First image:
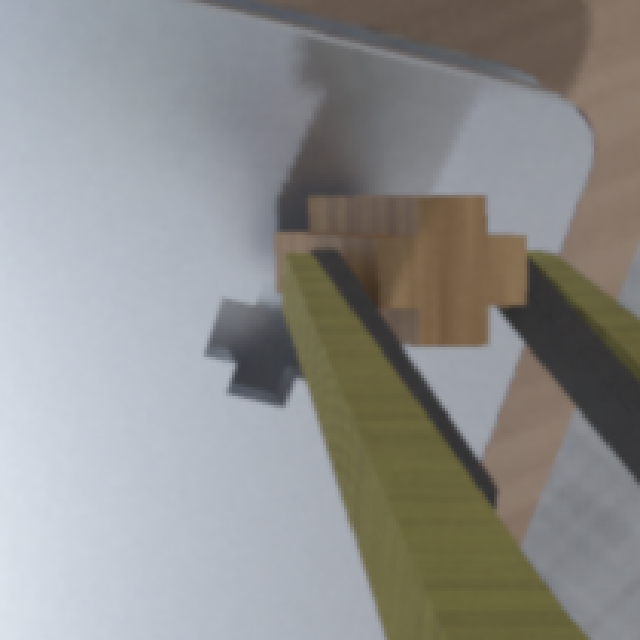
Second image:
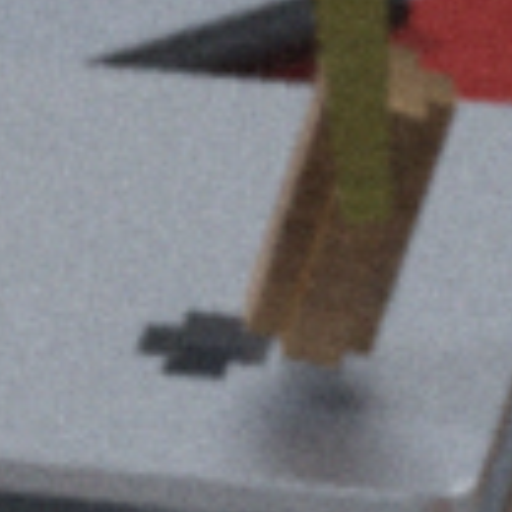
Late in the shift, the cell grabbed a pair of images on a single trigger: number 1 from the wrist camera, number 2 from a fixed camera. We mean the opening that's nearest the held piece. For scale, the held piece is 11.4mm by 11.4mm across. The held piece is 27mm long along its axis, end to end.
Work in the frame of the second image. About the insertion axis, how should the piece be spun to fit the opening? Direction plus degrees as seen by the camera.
CW 15°
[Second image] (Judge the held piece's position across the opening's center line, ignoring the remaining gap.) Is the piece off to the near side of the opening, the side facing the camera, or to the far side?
near
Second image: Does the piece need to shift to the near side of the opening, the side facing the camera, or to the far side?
far
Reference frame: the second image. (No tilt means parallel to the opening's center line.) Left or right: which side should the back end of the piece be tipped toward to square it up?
Left
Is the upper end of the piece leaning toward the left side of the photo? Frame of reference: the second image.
No
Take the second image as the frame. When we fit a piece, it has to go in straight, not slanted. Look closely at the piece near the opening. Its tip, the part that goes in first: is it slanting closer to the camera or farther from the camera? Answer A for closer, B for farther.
B
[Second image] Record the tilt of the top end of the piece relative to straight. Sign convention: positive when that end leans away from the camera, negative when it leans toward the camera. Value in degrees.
-2°
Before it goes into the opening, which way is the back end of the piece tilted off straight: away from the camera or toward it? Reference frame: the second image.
The back end is tilted 2° toward the camera.
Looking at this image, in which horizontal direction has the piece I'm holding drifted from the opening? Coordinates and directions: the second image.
To the right.
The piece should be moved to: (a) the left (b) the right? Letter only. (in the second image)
a
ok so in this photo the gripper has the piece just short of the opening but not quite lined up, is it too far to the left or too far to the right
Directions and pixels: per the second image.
too far to the right
